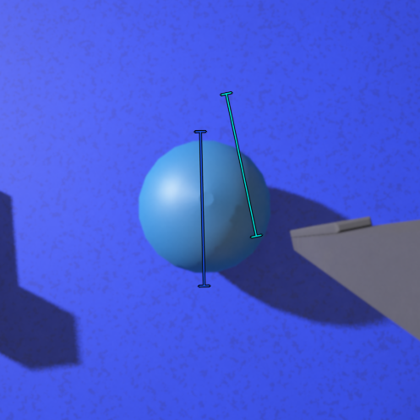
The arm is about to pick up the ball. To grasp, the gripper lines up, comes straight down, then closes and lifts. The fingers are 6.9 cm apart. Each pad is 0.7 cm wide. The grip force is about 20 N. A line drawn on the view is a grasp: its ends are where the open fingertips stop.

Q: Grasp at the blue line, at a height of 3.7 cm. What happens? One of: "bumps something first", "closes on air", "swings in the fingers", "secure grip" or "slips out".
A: secure grip
